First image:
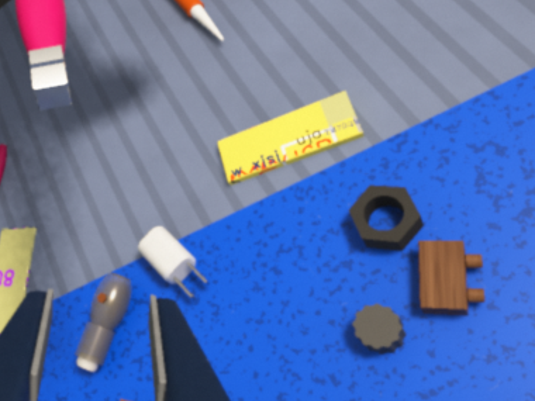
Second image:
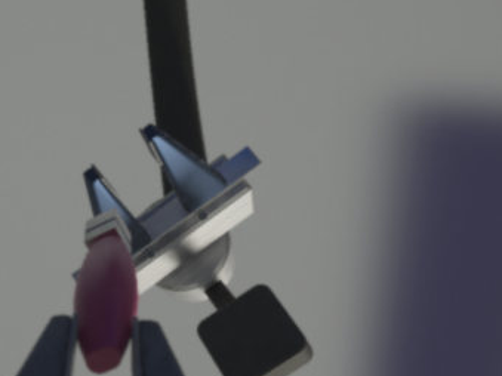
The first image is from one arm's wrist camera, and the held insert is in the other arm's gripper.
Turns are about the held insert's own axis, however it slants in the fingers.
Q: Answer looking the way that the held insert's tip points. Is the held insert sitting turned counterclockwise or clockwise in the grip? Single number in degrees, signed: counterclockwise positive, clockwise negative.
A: 31
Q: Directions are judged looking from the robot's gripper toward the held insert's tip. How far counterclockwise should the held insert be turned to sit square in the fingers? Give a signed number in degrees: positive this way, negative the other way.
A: -31
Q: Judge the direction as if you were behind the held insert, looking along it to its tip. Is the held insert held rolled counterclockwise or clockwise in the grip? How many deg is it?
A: Counterclockwise, 31 degrees
